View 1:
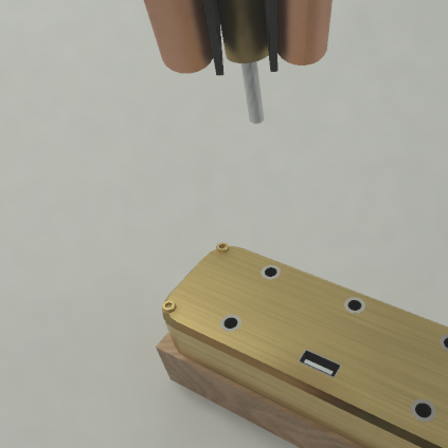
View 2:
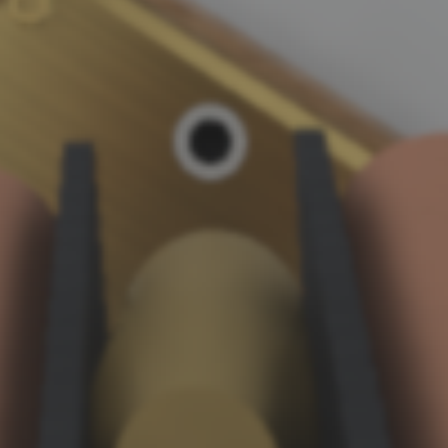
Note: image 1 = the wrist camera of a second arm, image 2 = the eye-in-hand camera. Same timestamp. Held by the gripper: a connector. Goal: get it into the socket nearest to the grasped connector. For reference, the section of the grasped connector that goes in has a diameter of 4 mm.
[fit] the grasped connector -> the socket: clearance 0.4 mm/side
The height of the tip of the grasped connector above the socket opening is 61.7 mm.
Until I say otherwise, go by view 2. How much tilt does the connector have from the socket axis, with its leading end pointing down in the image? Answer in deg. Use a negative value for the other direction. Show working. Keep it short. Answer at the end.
Leading end at (222, 273)
30 mm back along its center line: (209, 378)
If it were straight, that would be at (226, 391)
The difference has a component of 12.6 px up in the image
At about 21.23 px/mm, that's 12.6 / 21.23 = 0.6 mm
Its back end leans asin(0.6 / 30) = 1° that way, so its leading end points down in the image
Answer: 1
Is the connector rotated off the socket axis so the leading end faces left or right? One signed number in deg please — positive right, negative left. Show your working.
Leading end at (222, 273)
30 mm back along its center line: (209, 378)
If it were straight, that would be at (226, 391)
The difference has a component of 17.6 px left
At about 19.77 px/mm, that's 17.6 / 19.77 = 0.9 mm
Its back end leans asin(0.9 / 30) = 2° that way, so its leading end points right
Answer: 2
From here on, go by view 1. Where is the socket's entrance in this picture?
(270, 272)
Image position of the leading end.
(257, 121)
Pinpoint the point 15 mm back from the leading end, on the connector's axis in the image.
(249, 66)
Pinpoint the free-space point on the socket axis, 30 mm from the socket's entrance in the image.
(263, 209)
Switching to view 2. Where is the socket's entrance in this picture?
(210, 141)
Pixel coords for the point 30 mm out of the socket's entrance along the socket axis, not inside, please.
(210, 185)
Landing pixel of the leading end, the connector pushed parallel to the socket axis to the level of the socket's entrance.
(218, 152)
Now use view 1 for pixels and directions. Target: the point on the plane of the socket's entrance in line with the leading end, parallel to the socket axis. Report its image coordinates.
(273, 274)
